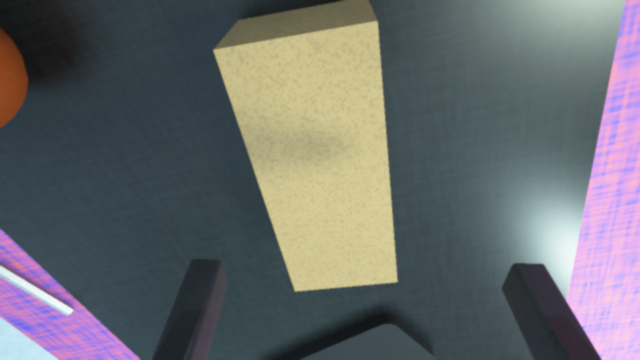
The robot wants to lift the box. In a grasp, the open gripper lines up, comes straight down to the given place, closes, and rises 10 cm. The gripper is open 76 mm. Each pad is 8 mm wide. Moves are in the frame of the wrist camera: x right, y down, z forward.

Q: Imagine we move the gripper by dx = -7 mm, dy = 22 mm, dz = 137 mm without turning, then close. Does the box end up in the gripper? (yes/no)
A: no

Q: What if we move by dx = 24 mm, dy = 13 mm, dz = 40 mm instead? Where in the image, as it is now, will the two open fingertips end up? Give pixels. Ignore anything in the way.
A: (316, 281) and (517, 284)

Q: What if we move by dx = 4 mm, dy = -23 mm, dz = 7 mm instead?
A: (246, 187) and (508, 189)

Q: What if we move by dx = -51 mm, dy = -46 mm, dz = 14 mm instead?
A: (73, 114) and (317, 115)

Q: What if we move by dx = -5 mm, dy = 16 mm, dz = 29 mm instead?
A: (233, 295) and (449, 298)

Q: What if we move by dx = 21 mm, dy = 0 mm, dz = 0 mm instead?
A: (301, 272) and (582, 276)

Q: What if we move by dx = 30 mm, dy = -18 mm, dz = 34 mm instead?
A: (331, 200) and (540, 202)

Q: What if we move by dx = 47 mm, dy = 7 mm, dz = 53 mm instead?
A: (369, 257) and (553, 259)
